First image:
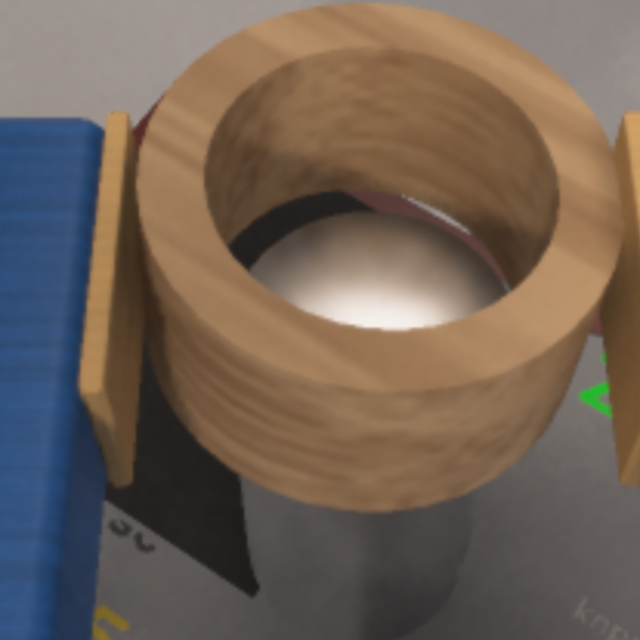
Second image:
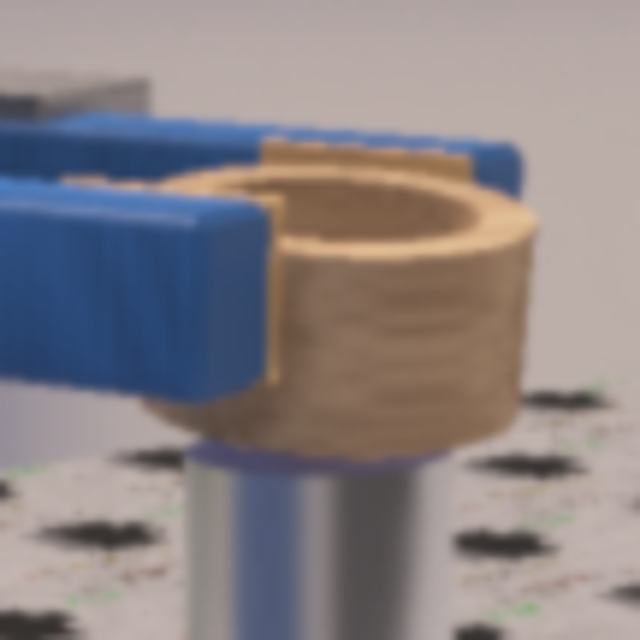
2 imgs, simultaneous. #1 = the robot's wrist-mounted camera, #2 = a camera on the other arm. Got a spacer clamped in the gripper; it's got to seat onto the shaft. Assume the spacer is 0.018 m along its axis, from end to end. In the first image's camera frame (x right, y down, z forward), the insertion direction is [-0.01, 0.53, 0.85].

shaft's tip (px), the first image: [373, 338]
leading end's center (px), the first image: [361, 313]
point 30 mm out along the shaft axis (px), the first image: [389, 145]
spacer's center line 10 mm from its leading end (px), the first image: [372, 243]
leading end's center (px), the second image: [325, 402]
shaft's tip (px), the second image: [318, 449]
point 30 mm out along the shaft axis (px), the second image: [317, 125]
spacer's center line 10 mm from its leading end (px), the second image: [332, 297]
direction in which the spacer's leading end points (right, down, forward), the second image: [-0.02, 0.94, 0.35]
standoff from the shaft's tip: 0.43 cm
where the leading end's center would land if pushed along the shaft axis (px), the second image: [325, 447]
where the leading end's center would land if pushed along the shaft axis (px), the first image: [360, 336]
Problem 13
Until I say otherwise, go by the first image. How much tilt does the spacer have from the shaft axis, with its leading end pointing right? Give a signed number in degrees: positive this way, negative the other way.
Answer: -3
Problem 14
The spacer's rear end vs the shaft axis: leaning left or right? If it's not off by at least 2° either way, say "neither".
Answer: right
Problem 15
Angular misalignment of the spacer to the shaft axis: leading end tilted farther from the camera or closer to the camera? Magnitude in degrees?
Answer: 6° closer
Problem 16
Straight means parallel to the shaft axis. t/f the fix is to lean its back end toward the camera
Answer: true
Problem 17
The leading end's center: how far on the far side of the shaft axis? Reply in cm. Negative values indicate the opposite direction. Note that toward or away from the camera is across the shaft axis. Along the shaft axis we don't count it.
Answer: 0.01
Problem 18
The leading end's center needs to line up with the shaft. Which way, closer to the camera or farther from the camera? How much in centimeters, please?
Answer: 0.01 cm closer
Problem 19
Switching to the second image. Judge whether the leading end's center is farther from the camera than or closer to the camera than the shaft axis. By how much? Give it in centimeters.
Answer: 0.09 cm farther
